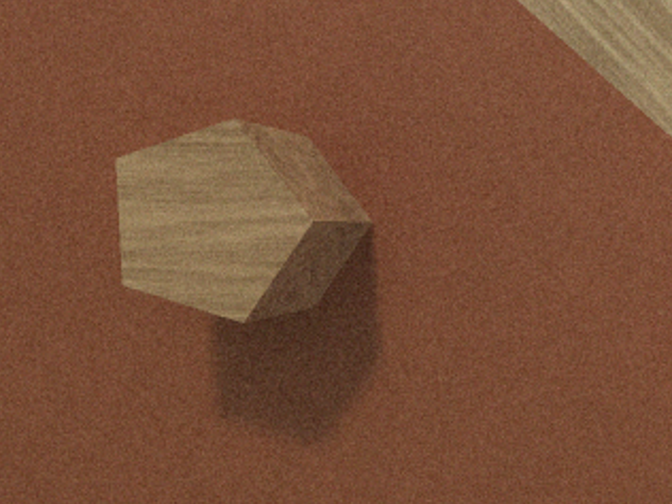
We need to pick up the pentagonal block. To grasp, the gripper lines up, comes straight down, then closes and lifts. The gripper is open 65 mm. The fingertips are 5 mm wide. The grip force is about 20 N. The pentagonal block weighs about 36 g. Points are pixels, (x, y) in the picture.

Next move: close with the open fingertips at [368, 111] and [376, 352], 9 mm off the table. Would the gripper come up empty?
Yes.
